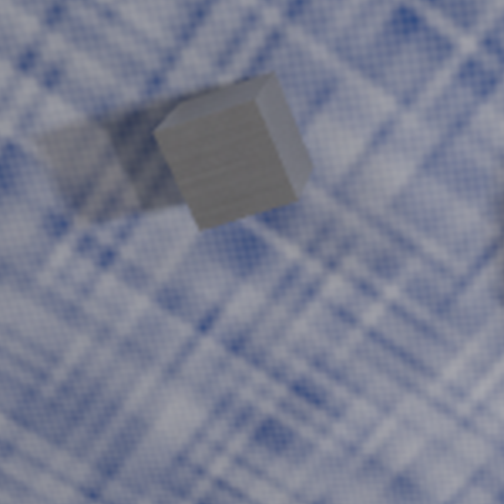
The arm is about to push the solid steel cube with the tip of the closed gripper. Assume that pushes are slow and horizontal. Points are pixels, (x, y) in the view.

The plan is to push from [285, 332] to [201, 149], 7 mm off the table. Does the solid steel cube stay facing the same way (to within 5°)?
No.
